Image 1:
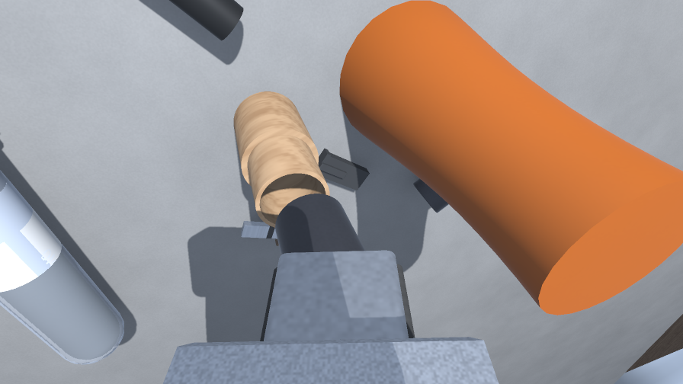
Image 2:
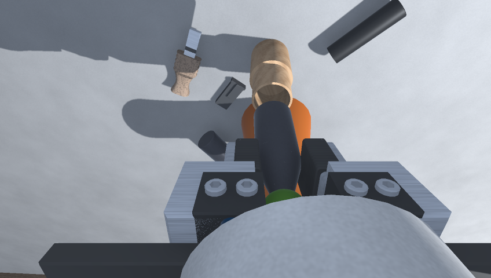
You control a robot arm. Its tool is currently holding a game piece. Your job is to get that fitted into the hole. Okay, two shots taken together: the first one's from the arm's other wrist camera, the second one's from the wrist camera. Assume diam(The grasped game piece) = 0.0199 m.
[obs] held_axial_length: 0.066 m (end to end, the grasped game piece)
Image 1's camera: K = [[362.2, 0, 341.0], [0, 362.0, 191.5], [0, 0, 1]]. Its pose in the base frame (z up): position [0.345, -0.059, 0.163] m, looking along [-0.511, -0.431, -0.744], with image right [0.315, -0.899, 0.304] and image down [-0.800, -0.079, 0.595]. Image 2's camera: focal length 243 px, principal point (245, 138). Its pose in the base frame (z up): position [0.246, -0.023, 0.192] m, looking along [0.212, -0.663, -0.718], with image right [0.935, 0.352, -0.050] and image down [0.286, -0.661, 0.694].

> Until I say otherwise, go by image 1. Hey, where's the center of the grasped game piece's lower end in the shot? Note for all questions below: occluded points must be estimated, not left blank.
(310, 221)
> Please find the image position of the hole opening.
(293, 201)
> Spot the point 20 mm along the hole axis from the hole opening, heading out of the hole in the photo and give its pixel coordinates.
(309, 248)
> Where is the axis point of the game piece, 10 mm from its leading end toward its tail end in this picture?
(319, 245)
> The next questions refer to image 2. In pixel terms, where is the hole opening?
(272, 100)
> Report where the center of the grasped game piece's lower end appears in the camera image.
(272, 115)
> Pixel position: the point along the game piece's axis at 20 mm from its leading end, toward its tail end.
(275, 142)
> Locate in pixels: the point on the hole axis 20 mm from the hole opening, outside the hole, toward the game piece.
(273, 123)
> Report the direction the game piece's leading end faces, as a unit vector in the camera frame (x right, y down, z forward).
[0.00, -0.70, 0.72]
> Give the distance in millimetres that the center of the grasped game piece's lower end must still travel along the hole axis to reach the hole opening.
10.5 mm
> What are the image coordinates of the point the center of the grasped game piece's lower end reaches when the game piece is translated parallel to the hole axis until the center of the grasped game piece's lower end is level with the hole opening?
(271, 104)
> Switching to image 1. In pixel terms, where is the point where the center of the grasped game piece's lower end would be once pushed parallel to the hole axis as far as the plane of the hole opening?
(302, 199)
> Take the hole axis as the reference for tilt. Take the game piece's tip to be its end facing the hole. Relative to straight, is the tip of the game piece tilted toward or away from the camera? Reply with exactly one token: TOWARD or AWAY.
AWAY
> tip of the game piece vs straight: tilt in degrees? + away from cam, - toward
+3°
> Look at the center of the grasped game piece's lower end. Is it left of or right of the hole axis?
Right
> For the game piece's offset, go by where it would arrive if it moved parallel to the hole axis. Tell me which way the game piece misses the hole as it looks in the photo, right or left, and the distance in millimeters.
Right, 2.6 millimeters
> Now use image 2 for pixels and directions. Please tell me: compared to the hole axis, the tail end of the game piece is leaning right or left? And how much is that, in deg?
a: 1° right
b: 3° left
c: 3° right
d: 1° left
c
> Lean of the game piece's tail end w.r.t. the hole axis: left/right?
Right
